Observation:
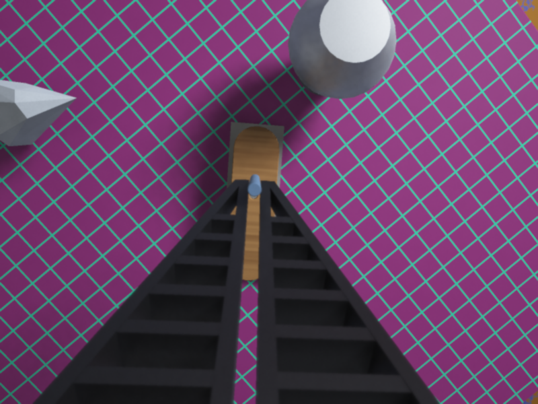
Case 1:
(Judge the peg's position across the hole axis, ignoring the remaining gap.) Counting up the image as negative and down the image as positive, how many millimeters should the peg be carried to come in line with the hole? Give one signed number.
+10.0 mm
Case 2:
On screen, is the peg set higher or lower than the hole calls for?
higher
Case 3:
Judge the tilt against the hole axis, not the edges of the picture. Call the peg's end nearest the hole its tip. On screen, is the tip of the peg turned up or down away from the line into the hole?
up
